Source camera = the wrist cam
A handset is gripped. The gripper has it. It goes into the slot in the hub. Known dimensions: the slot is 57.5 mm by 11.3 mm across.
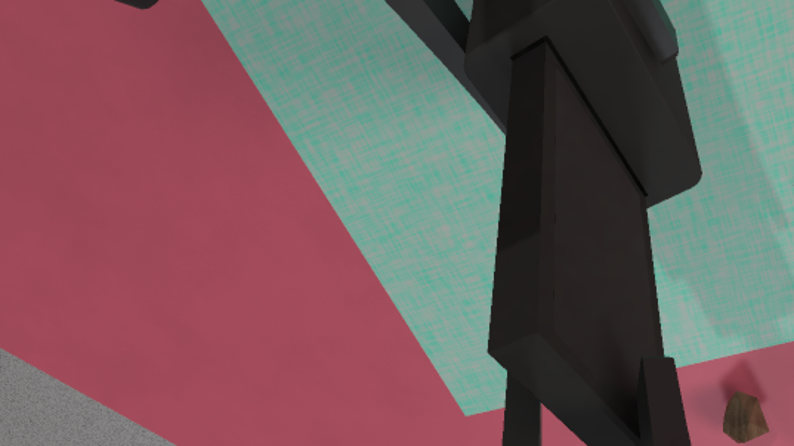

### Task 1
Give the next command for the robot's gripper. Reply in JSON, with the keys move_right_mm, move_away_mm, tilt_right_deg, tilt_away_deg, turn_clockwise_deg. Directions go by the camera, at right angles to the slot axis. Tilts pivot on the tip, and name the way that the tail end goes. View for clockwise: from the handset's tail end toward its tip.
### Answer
{"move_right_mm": 0.1, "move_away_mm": -0.2, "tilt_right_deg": 1, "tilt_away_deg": 0, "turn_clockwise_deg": 0}
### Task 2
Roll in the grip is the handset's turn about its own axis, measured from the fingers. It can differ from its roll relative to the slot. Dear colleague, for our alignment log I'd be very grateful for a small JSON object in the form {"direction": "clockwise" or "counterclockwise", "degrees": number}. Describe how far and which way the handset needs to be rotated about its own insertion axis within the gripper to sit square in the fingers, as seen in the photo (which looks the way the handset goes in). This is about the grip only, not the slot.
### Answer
{"direction": "clockwise", "degrees": 31}
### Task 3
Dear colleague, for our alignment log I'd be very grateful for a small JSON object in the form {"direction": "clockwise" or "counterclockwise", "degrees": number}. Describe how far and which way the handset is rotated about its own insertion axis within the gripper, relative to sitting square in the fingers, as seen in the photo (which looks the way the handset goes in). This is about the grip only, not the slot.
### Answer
{"direction": "counterclockwise", "degrees": 31}
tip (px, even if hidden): (584, 133)
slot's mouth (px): (584, 132)
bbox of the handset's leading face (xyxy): [518, 44, 641, 206]
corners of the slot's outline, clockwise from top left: (509, 57), (547, 34), (648, 195), (615, 211)
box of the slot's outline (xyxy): [509, 34, 648, 211]
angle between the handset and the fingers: 1 degree
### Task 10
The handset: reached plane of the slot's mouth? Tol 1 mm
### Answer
yes
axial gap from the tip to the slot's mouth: 0.3 mm
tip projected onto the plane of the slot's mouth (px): (584, 133)
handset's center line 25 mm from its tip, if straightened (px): (587, 189)
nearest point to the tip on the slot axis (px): (585, 132)
